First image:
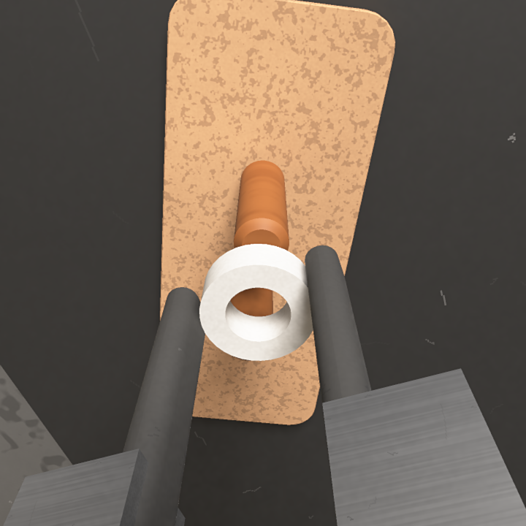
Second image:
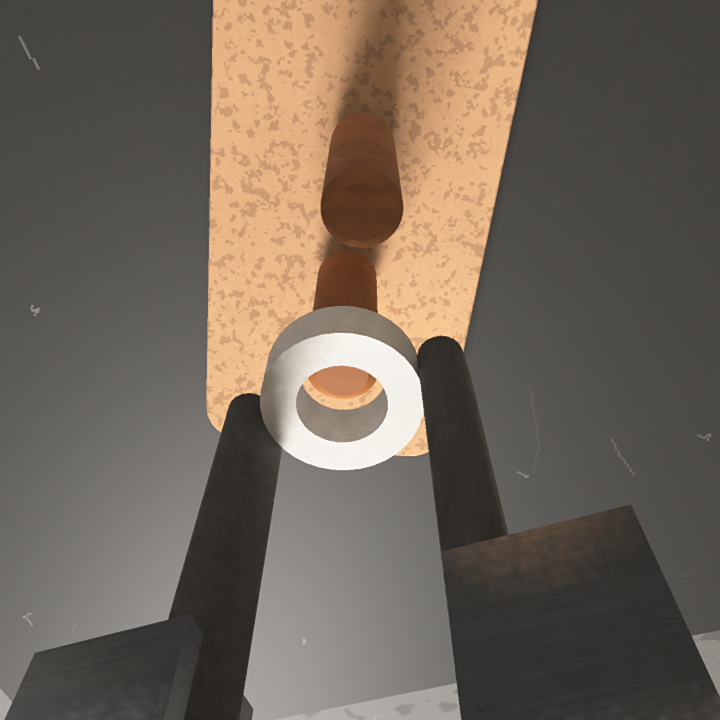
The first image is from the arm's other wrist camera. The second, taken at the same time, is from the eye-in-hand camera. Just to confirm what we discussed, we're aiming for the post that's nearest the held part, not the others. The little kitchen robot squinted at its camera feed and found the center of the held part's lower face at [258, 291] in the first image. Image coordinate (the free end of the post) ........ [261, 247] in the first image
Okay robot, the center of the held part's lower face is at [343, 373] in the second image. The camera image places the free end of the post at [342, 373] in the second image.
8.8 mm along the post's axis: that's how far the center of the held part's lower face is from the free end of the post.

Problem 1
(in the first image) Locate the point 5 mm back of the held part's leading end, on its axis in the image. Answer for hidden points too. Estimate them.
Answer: [258, 305]
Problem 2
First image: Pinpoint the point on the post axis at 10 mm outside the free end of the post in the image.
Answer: [261, 271]
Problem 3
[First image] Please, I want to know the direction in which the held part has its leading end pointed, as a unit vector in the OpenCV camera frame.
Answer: [0.00, -0.49, 0.87]
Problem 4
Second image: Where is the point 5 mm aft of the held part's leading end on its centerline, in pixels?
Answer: [342, 392]
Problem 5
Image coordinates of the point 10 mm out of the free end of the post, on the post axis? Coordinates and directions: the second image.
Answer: [340, 409]
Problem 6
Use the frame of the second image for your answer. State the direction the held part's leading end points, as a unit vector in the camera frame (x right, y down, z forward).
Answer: [0.00, -0.49, 0.87]
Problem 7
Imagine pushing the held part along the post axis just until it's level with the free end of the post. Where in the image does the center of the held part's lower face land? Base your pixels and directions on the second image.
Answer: [344, 344]
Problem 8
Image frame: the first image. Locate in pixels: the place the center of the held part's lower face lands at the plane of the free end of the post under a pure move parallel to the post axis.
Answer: [259, 268]
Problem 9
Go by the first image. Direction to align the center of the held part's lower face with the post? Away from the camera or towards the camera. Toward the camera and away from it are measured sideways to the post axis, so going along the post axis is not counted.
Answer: Towards
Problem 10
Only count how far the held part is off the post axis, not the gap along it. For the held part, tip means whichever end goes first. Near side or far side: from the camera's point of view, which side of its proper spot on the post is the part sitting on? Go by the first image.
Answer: Far side
